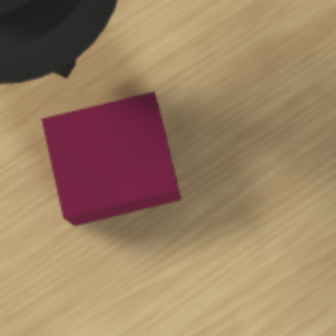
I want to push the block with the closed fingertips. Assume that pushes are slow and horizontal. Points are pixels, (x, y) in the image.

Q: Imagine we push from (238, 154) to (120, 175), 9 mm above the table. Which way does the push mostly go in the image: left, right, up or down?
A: left

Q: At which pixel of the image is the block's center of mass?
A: (113, 160)

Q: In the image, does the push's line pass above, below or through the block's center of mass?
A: Below it

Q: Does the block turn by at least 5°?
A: Yes
